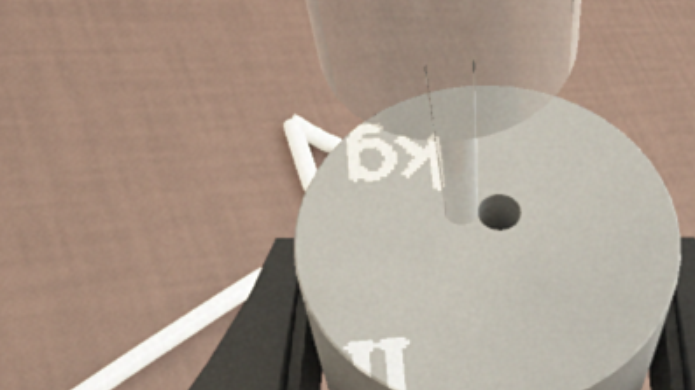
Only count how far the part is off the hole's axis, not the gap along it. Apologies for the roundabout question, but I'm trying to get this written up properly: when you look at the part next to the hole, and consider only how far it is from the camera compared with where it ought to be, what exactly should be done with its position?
Move it farther from the camera

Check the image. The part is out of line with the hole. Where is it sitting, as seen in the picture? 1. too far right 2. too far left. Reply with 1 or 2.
2

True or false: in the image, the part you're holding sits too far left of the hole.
True

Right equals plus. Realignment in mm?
3.6 mm

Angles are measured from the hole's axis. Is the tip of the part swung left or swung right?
It's swung right.

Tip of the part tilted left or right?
Right

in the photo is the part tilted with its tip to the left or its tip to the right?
right
